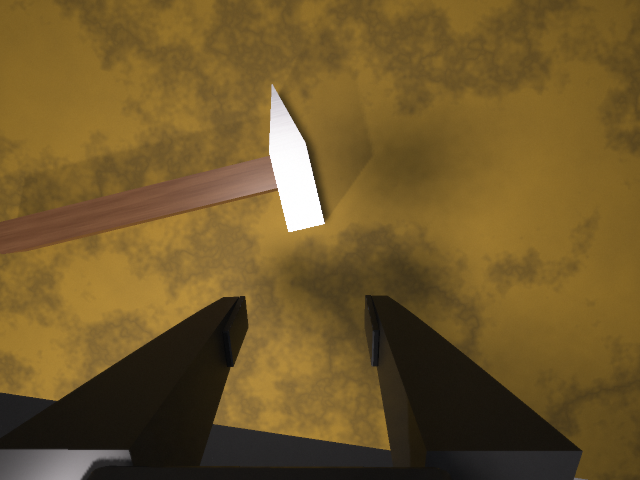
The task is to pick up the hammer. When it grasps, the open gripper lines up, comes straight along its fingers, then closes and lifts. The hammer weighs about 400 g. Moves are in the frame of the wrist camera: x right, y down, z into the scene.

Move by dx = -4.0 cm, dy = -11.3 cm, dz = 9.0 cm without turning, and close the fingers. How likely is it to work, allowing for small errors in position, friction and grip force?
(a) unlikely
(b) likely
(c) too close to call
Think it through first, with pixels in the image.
Open fingertips: (217, 119) and (288, 118)
Their height above the table: 1.1 cm
Way in: a finger hits the hammer at (287, 129).
Answer: a

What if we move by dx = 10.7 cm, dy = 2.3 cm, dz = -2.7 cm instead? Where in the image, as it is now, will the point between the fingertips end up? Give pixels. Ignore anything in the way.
(620, 397)

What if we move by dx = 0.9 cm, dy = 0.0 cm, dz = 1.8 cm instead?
(326, 303)

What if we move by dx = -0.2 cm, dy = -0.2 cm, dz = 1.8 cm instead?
(302, 299)

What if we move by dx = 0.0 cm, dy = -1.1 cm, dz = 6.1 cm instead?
(310, 271)

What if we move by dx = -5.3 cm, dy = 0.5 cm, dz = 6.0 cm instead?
(221, 298)

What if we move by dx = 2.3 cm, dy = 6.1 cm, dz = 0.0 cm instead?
(361, 456)

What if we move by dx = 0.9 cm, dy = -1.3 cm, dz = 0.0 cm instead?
(326, 279)
